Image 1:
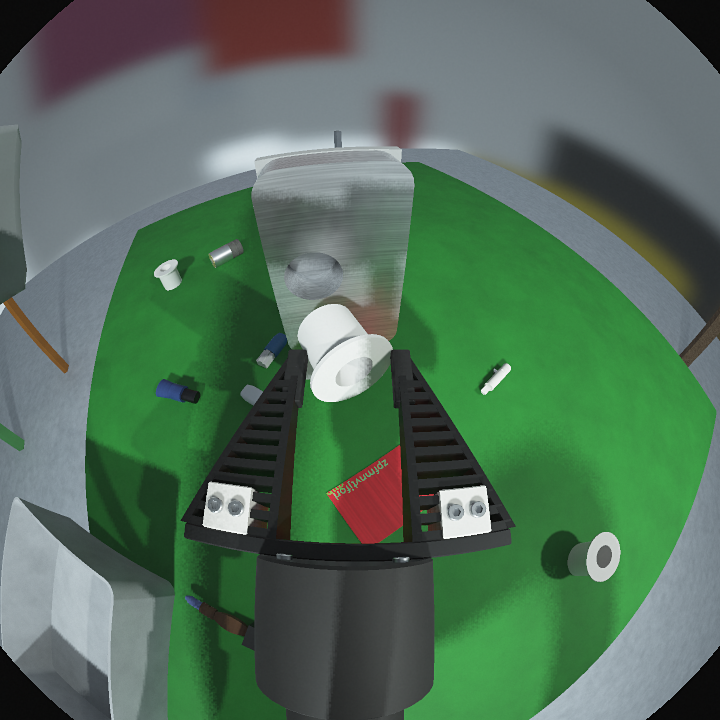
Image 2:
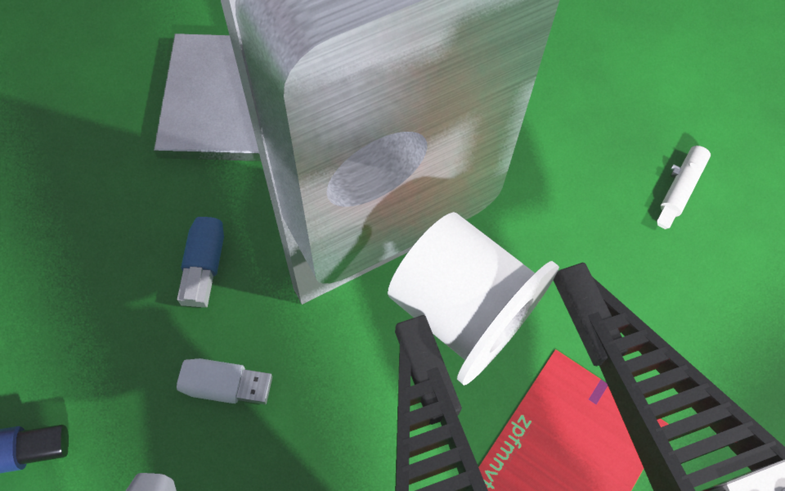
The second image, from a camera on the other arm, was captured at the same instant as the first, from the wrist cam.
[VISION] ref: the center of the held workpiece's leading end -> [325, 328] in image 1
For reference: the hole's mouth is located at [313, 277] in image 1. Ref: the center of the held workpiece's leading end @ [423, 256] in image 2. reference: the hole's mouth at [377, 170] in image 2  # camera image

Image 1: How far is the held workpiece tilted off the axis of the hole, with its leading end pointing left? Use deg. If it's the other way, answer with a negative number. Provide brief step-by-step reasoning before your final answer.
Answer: Leading end at [325, 328]
30 mm back along its center line: [352, 369]
If it were straight, that would be at [331, 376]
The difference has a component of 21.9 px right
At about 2.19 px/mm, that's 21.9 / 2.19 = 10.0 mm
Its back end leans asin(10.0 / 30) = 19° that way, so its leading end points left
=> 19
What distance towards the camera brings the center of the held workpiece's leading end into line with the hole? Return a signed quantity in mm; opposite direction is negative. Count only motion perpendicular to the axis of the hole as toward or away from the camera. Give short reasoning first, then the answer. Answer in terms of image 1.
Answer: Image 1: leading end at [325, 328], hole at [313, 277]
Image 2: leading end at [423, 256], hole at [377, 170]
Let g be the gap along the axis, d the offset away from image 1's camera, and s the offset to the right in image 1
s ≈ 3.6 mm
In image 1 it looks 26.8 mm out along the axis: 0.59 g + 0.81 d - 0.02 s = 26.8
In image 2 it looks 27.6 mm out along the axis: 0.89 g + 0.43 d + 0.14 s = 27.6
Solving: g = 22.2 mm, d = 17.0 mm
=> 17.0
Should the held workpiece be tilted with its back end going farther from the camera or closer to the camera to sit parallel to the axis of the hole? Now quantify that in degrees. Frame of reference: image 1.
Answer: 2 degrees farther
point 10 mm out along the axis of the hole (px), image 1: [314, 289]
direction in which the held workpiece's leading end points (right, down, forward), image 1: [-0.48, -0.69, 0.54]
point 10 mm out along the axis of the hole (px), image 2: [395, 198]
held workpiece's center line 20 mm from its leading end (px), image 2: [478, 299]
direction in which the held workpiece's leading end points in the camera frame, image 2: [-0.75, -0.60, 0.29]
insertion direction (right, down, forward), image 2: [-0.48, -0.80, 0.37]
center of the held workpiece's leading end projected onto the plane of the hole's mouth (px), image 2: [386, 196]
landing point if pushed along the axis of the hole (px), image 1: [322, 300]
